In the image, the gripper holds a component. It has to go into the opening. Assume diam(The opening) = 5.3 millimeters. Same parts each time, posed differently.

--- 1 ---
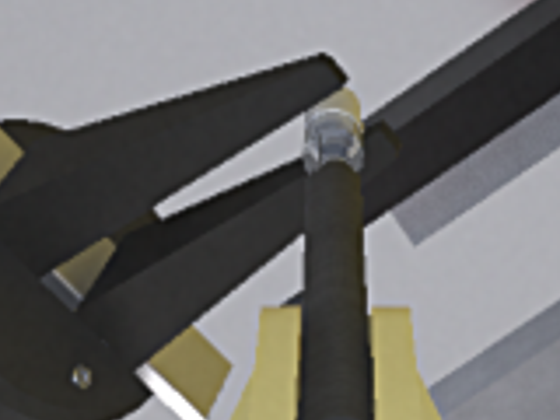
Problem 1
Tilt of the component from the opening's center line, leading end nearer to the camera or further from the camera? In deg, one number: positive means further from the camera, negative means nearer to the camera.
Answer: 0
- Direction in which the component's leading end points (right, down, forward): [-0.01, -0.46, 0.89]

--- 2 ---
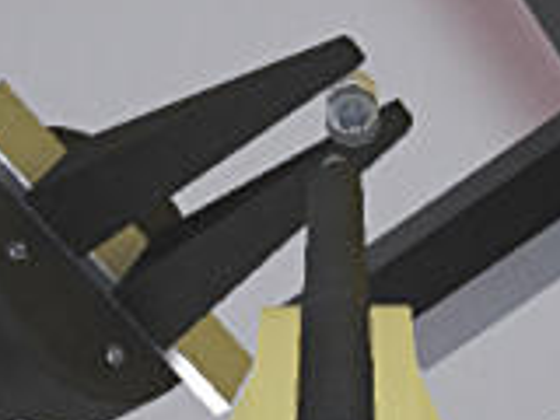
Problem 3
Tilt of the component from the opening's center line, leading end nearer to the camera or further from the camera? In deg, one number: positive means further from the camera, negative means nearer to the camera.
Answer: -7
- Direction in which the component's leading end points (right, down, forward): [0.00, -0.45, 0.89]

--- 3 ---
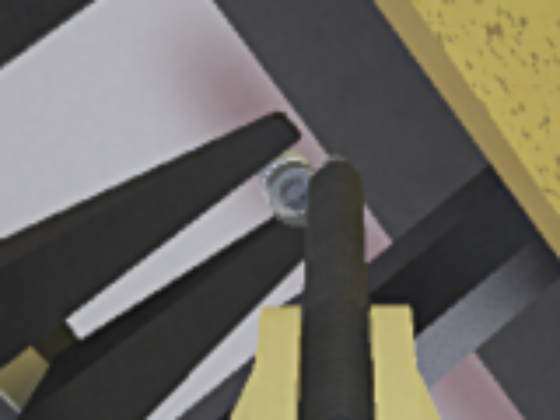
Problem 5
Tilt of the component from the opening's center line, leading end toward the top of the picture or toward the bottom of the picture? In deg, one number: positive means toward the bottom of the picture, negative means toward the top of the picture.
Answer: -14
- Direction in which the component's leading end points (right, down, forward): [0.00, -0.45, 0.89]

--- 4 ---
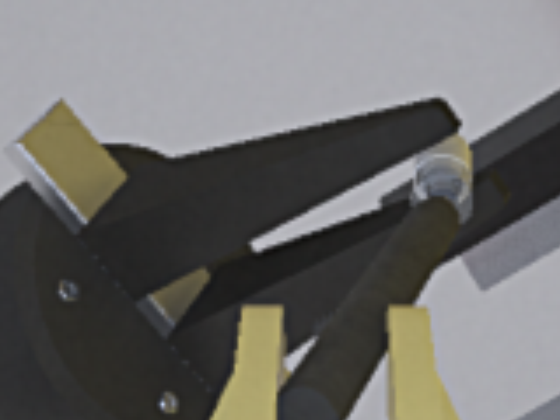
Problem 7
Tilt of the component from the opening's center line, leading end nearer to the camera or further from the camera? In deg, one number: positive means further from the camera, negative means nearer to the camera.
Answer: 6
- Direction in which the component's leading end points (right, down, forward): [0.29, -0.33, 0.90]

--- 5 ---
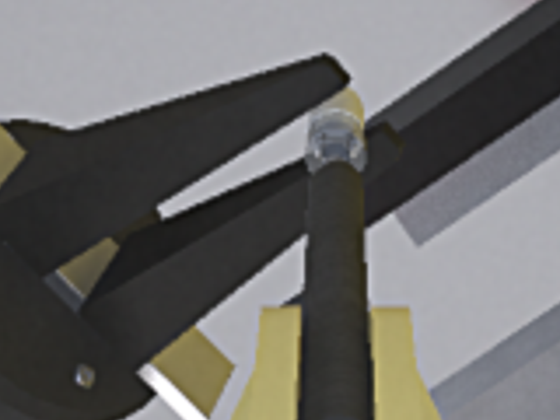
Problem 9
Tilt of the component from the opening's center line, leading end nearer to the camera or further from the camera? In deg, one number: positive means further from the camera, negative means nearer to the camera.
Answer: 0
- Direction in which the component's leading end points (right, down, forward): [0.00, -0.45, 0.89]

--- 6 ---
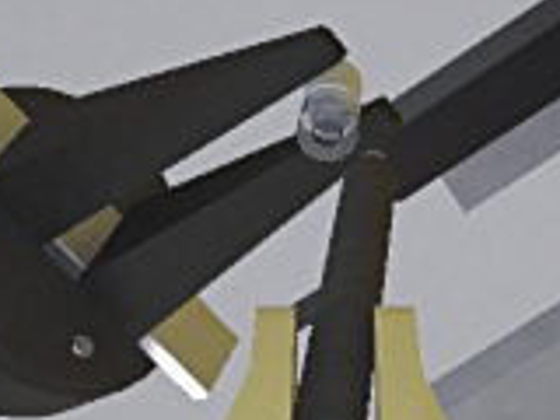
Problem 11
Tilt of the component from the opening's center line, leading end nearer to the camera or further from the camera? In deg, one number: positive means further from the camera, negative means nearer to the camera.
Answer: 0
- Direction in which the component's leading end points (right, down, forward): [0.10, -0.47, 0.88]

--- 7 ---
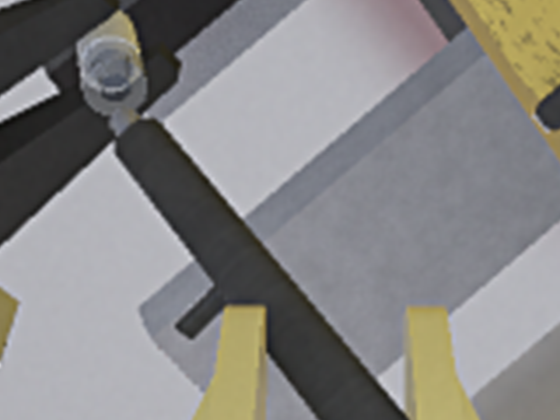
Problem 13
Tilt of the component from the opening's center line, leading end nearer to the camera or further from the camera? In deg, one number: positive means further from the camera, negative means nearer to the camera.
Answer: -10
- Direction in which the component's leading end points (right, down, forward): [-0.53, -0.58, 0.62]

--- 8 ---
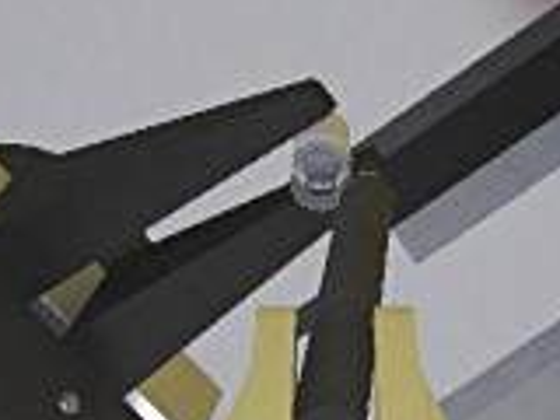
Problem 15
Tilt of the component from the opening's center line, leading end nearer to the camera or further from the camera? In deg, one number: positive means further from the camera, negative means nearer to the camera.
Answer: 2
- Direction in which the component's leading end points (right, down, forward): [0.09, -0.41, 0.91]
